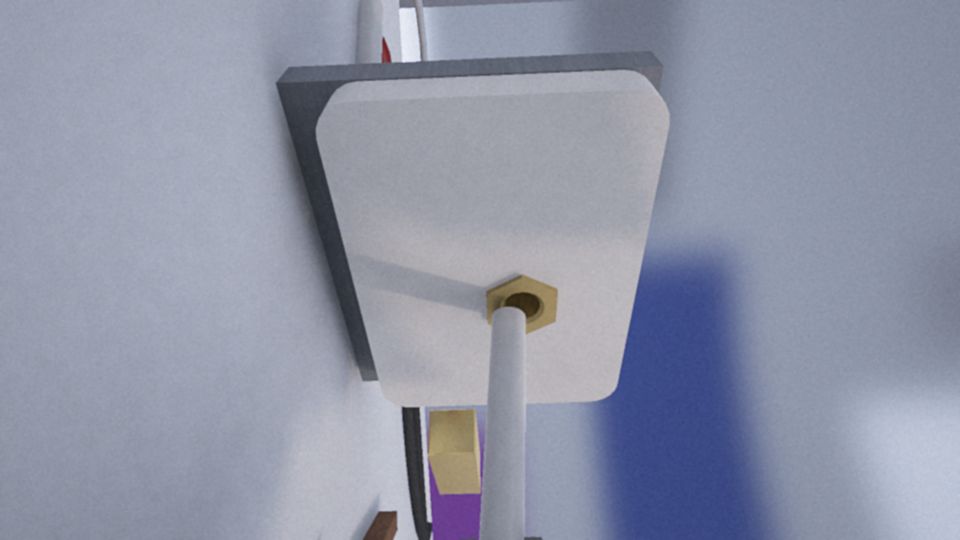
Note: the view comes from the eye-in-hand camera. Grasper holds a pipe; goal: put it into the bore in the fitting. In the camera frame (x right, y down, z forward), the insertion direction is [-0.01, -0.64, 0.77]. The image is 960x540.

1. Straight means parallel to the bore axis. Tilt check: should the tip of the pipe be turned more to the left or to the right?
left
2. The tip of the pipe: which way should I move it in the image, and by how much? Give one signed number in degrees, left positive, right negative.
5°
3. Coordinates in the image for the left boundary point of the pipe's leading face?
[492, 317]
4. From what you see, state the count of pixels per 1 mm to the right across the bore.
3.2
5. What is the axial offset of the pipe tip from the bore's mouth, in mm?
2.5
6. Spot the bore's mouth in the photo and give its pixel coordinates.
[521, 308]
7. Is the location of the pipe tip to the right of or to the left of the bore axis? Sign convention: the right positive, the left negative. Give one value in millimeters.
-4.3
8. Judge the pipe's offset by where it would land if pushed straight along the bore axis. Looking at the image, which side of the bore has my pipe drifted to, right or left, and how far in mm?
Left, 4.3 mm
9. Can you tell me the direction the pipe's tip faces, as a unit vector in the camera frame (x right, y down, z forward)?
[0.06, -0.73, 0.68]
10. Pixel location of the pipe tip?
[508, 317]
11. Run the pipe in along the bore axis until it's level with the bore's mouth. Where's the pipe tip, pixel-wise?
[508, 311]
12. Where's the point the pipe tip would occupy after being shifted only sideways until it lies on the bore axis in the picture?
[522, 314]
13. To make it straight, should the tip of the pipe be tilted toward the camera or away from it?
The tip should be tilted 7° away from the camera.
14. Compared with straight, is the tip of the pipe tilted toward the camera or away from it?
The tip is tilted 7° toward the camera.
